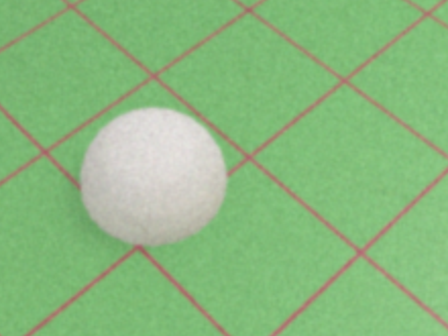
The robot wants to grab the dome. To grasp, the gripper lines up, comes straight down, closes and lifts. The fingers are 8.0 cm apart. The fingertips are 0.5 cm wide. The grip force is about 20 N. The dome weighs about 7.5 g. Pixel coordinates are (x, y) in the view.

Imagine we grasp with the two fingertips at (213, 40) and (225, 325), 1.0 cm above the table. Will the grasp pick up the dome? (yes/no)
no
